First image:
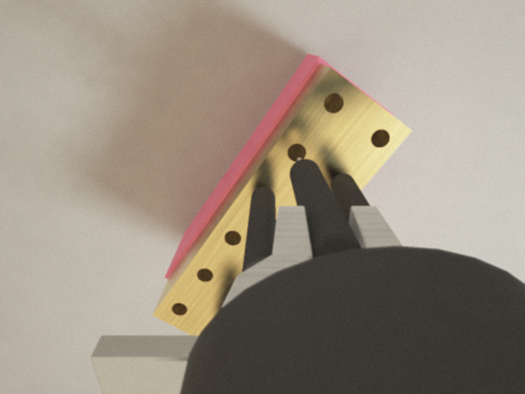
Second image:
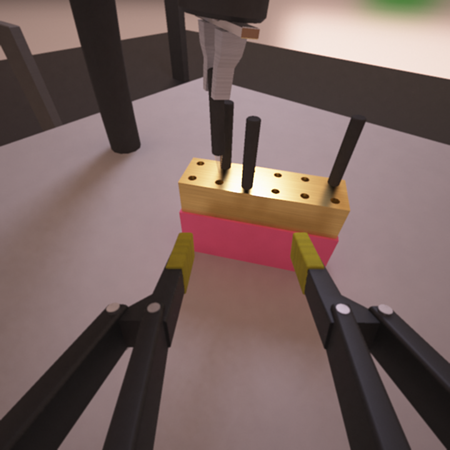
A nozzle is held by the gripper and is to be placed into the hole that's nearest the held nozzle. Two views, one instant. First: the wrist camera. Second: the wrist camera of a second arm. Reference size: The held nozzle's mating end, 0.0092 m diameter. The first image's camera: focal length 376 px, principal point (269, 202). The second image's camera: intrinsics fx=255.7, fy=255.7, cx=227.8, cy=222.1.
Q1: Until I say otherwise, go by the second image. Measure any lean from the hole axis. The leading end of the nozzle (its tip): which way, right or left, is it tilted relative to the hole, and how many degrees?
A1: Right, 2°
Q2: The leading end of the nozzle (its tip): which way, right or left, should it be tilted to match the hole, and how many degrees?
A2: Left, 2°
